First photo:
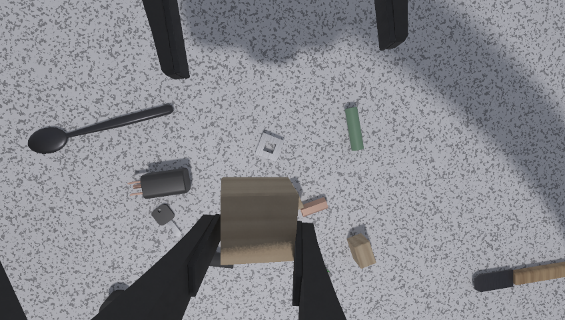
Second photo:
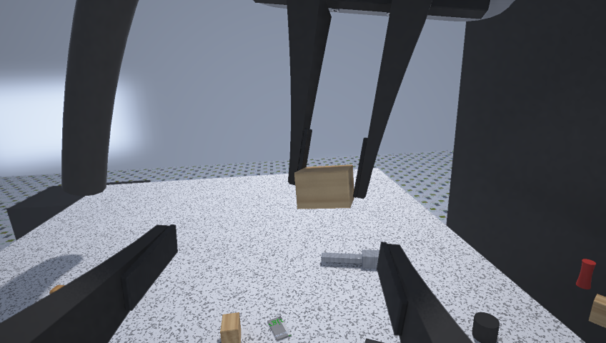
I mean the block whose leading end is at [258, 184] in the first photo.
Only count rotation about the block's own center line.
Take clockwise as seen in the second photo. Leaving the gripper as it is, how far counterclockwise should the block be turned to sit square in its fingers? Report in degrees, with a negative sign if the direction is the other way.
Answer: -13
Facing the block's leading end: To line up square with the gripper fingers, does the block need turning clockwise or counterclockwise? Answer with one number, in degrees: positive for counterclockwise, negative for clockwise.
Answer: -13
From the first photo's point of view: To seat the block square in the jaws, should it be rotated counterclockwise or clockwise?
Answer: clockwise
